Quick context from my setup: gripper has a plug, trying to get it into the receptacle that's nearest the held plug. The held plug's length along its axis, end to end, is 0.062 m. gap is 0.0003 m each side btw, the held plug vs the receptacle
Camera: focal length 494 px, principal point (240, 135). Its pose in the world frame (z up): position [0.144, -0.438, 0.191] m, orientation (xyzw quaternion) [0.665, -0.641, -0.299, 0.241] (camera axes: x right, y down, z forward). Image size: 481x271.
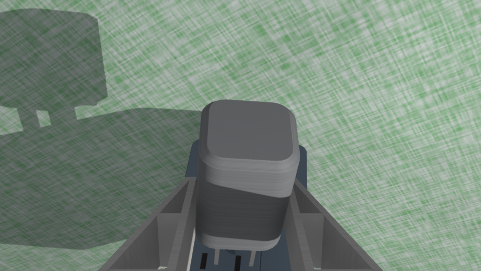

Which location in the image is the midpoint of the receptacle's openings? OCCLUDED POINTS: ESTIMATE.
(222, 250)

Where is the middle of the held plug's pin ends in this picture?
(233, 246)

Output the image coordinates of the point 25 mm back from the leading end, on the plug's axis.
(239, 206)

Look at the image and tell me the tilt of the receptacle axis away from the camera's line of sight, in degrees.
32

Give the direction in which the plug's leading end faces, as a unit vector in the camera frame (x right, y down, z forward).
[-0.09, 0.70, 0.71]

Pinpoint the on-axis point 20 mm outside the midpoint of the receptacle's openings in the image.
(220, 219)

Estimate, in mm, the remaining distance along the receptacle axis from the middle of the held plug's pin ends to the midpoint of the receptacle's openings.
2.9 mm

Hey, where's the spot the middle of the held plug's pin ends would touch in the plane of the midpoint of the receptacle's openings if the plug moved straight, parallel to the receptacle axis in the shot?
(233, 250)

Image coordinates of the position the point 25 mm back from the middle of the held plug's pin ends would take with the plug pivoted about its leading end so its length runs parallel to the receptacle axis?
(232, 205)

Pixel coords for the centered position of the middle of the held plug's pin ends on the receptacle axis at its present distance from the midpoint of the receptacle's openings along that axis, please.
(222, 246)

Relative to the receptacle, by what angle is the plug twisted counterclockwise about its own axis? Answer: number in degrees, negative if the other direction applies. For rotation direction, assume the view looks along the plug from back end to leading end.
5

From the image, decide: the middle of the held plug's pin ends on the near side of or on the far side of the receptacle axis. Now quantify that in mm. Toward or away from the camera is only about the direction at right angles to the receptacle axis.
0.3 mm to the near side

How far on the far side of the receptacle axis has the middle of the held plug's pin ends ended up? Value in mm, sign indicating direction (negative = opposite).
-0.3

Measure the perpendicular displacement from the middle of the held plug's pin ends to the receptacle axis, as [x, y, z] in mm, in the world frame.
[0.0, 4.3, 0.3]

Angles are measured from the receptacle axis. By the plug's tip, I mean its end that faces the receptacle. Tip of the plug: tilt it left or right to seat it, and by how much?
Right by 5°

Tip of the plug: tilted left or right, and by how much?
Left by 5°

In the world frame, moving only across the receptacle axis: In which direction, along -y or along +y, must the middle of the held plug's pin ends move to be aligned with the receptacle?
+y

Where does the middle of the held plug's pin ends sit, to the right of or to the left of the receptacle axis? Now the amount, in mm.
4.3 mm right

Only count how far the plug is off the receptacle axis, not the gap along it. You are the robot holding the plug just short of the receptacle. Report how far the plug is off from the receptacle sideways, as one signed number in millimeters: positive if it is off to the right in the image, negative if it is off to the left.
+4.3 mm

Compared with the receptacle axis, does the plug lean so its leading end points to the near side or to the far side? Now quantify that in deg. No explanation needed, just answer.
0 deg

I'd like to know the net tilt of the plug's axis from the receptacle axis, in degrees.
5
